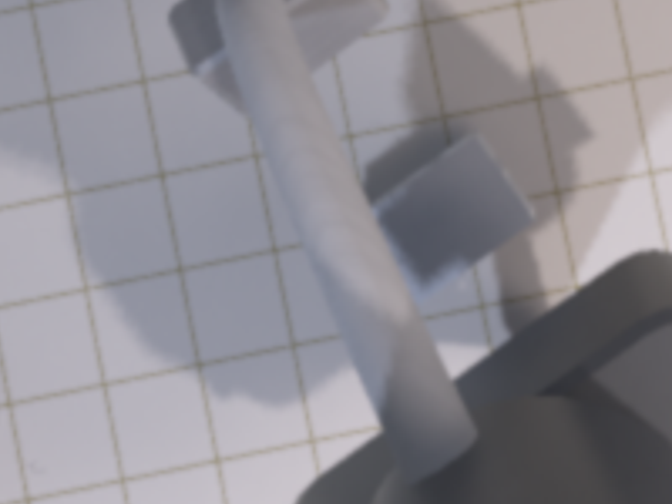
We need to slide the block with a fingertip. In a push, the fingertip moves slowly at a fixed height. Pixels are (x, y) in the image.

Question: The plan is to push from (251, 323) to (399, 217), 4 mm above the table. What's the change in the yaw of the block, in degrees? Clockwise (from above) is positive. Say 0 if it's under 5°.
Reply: 15
